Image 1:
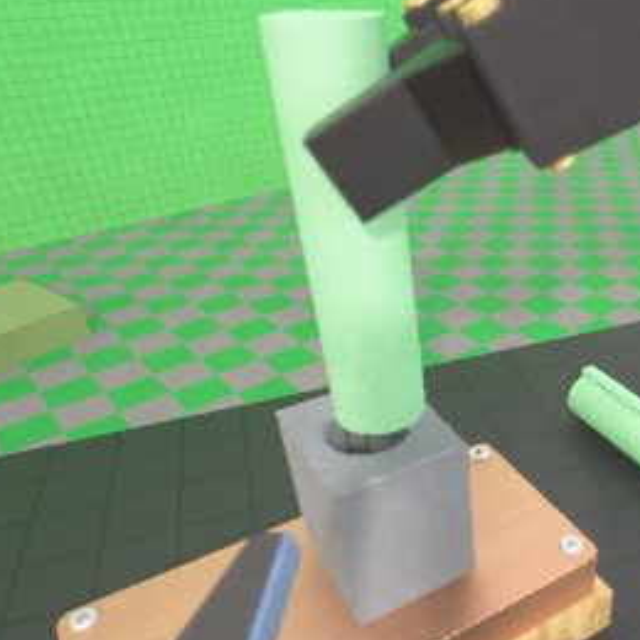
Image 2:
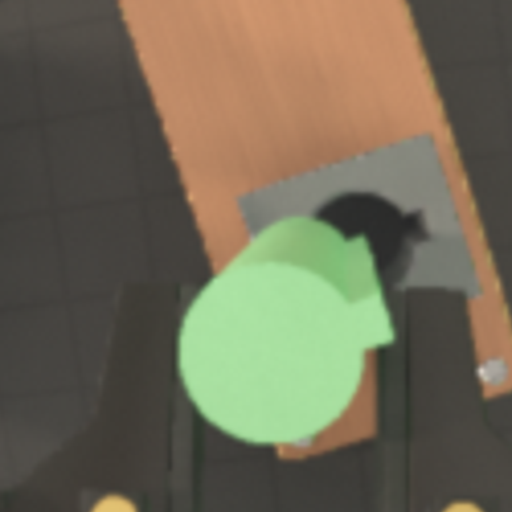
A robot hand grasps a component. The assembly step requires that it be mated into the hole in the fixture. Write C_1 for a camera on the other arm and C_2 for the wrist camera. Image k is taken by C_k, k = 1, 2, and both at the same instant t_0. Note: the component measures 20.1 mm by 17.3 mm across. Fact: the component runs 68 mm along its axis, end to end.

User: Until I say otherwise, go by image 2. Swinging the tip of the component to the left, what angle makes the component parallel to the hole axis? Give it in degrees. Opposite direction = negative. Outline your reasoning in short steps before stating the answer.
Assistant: Tip at [300, 271]
50 mm back along its center line: [281, 323]
If it were straight, that would be at [281, 323]
The difference has a component of 0.0 px to the left
At about 8.99 px/mm, that's 0.0 / 8.99 = 0.0 mm
Its rear end leans asin(0.0 / 50) = 0° that way
So: 0
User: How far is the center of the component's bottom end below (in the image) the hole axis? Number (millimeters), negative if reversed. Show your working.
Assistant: Tip at [300, 271], hole at [360, 246]
Gap along the axis ≈ 10.7 mm
Pushed straight in, it lands at [302, 264]
Its miss has a component of 19.0 px toward the bottom of the picture
Scale that way ≈ 5.88 px/mm
Offset = 19.0 / 5.88 = 3.2 mm
So: +3.2
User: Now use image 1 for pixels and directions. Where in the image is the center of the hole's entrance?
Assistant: [367, 426]
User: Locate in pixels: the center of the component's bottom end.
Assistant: [380, 407]
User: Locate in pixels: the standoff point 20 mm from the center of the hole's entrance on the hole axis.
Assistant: [354, 345]
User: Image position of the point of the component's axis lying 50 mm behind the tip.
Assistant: [341, 145]
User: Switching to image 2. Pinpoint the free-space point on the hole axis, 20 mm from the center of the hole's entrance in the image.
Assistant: [363, 258]
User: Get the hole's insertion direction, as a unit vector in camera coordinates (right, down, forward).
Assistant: [0.05, -0.22, 0.98]
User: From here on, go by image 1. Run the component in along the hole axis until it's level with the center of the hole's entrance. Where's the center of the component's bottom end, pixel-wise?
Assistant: [387, 450]
